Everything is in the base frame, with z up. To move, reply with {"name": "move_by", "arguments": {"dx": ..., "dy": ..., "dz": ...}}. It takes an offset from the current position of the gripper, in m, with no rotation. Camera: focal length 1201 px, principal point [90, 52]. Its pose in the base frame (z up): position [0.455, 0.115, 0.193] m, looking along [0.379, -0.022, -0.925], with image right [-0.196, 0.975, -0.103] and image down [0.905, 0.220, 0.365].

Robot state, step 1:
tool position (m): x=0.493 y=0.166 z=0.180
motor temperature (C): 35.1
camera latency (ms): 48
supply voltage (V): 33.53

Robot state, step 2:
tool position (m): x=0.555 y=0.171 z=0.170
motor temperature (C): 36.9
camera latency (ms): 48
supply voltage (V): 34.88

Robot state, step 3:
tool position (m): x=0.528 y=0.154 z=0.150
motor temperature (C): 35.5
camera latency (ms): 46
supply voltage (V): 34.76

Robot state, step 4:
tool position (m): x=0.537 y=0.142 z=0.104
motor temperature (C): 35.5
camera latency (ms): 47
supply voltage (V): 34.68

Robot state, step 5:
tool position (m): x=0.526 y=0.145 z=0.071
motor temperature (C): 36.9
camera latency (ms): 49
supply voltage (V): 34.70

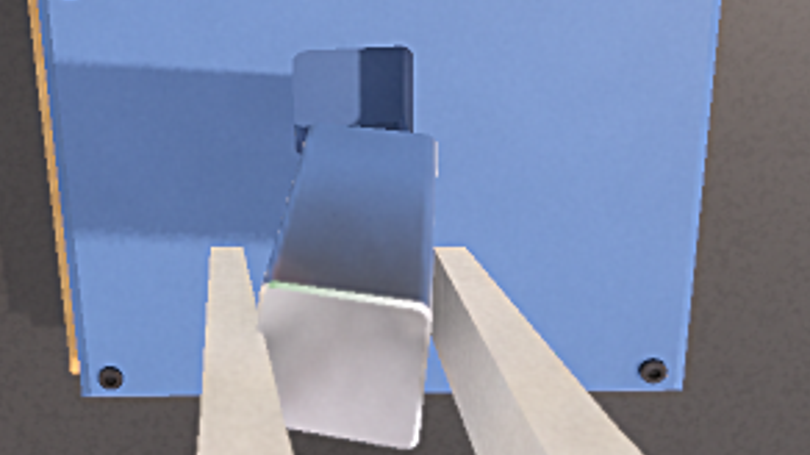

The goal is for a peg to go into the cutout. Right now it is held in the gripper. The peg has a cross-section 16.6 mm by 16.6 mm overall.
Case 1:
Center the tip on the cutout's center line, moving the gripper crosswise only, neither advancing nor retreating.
{"name": "move_by", "arguments": {"dx": -0.003, "dy": -0.001, "dz": 0.000}}
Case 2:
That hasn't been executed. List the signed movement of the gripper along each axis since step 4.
x=-0.011 y=0.003 z=-0.033
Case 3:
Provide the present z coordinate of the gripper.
0.071 m
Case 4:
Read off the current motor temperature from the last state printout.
36.9 C
